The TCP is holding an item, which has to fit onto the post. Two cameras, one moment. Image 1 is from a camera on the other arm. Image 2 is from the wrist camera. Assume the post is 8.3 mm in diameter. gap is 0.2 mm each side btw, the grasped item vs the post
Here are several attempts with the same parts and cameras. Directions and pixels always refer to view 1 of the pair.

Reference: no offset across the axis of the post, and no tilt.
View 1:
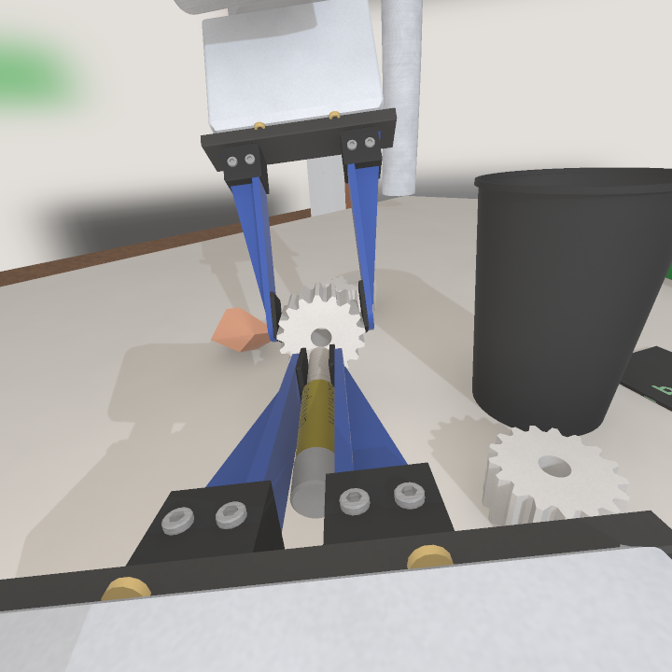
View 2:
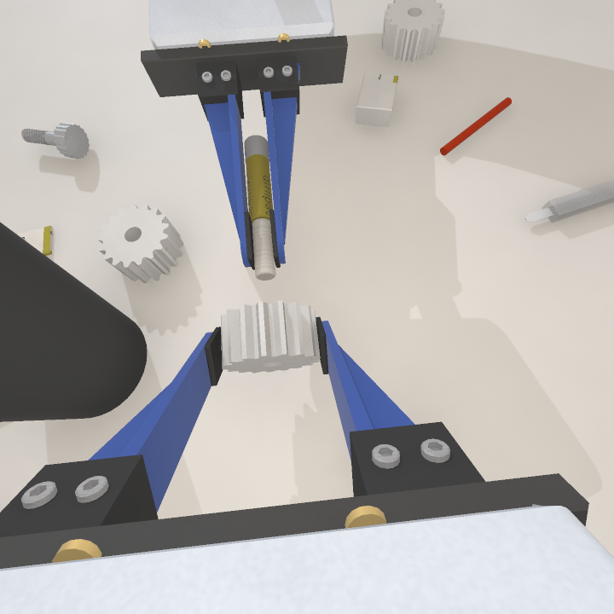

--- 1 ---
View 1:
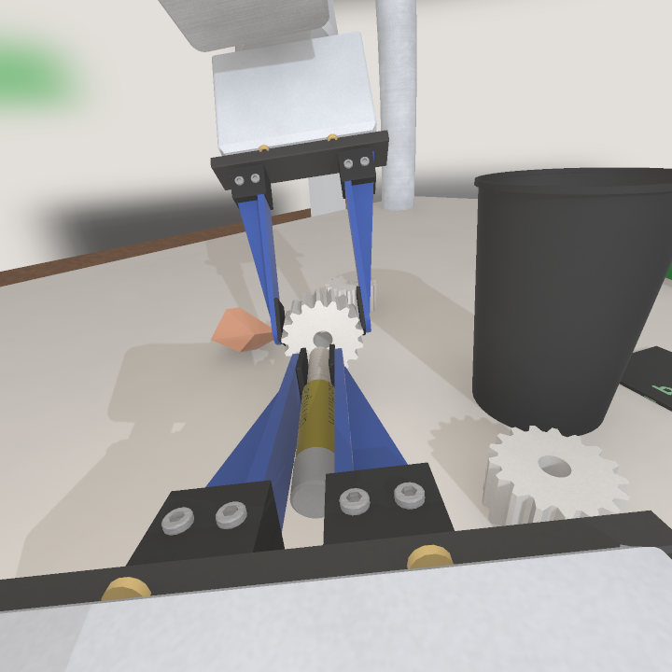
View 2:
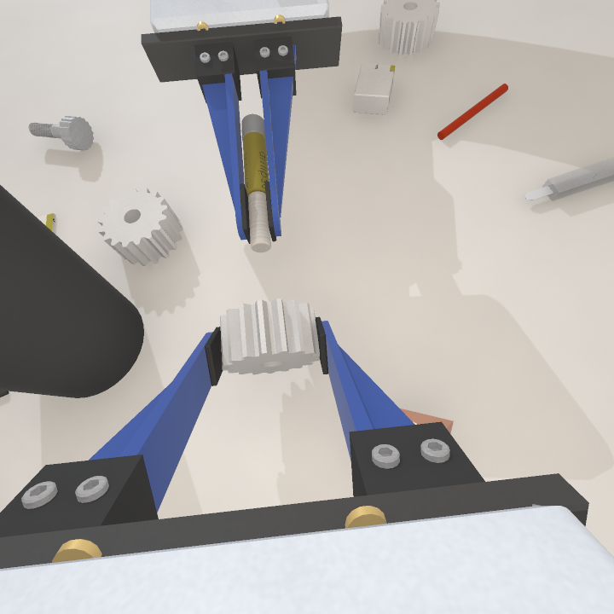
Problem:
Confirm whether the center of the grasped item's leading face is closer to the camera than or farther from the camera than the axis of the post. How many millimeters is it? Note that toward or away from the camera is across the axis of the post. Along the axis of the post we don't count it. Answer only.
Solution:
farther, 5.8 mm

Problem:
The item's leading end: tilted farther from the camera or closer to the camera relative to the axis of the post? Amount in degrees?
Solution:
closer, 1 deg

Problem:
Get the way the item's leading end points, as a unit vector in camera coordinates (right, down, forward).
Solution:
[0.05, 0.40, -0.92]

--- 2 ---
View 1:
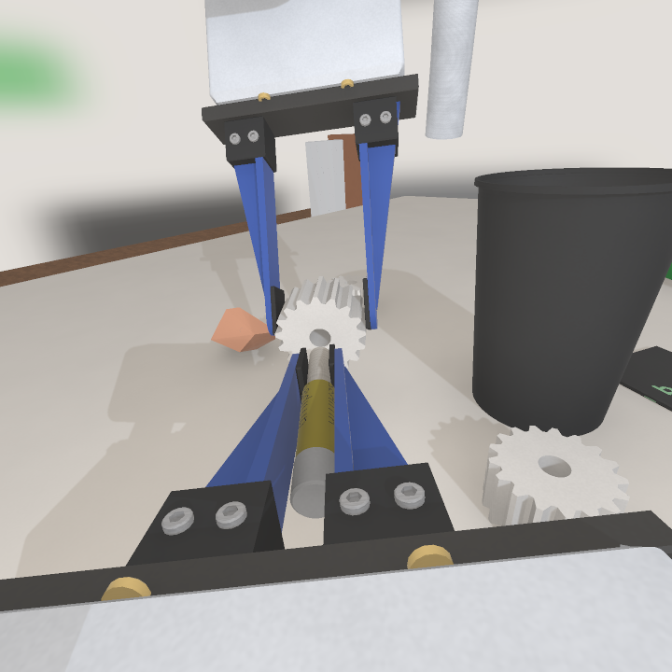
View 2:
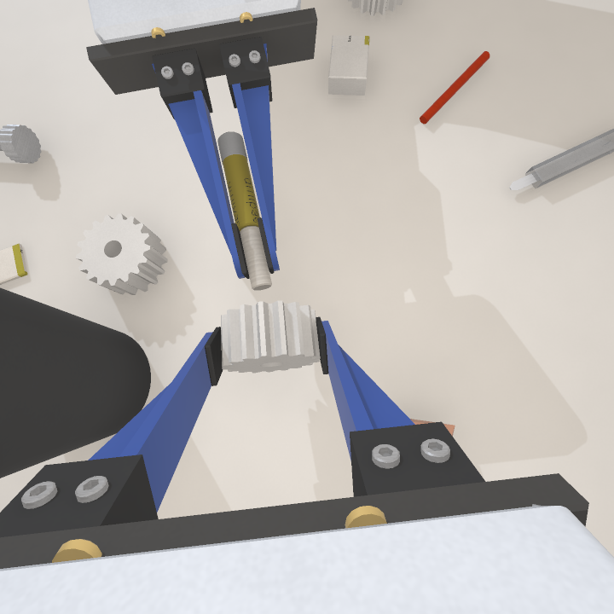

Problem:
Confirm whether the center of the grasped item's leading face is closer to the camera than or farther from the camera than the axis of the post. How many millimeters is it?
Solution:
closer, 1.8 mm

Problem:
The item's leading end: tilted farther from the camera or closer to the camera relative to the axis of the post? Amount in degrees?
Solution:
farther, 9 deg

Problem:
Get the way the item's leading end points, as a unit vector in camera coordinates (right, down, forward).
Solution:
[-0.09, 0.54, -0.84]
